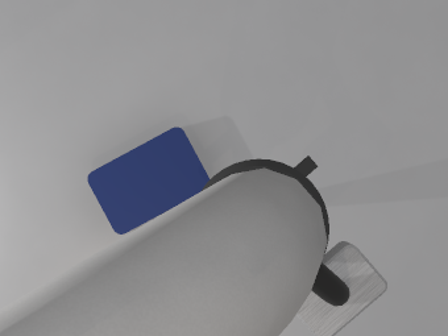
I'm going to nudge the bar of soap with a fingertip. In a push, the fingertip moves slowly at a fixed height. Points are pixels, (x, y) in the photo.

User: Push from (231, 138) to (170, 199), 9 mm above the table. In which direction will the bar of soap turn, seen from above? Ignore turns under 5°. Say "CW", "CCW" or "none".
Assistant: CW
